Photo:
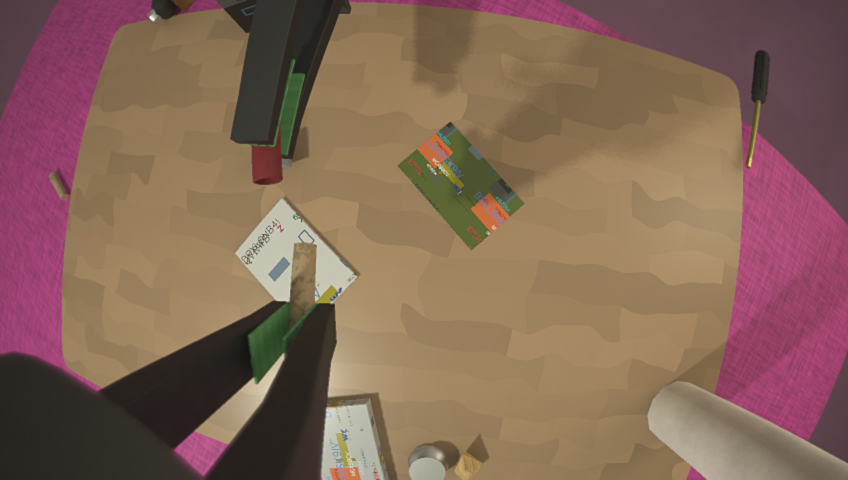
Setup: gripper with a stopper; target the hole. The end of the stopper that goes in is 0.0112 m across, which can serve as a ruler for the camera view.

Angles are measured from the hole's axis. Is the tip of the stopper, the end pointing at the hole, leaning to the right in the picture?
Yes

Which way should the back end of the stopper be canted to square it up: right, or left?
It should be canted right.

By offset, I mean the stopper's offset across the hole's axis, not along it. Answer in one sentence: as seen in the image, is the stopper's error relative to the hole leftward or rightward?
Its error is rightward.

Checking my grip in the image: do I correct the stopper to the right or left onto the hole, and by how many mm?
Left, 14.7 mm

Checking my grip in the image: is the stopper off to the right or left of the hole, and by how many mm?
Right, 14.7 mm

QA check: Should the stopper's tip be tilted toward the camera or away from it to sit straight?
The tip should be tilted 5° toward the camera.

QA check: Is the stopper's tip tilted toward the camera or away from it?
The tip is tilted 5° away from the camera.
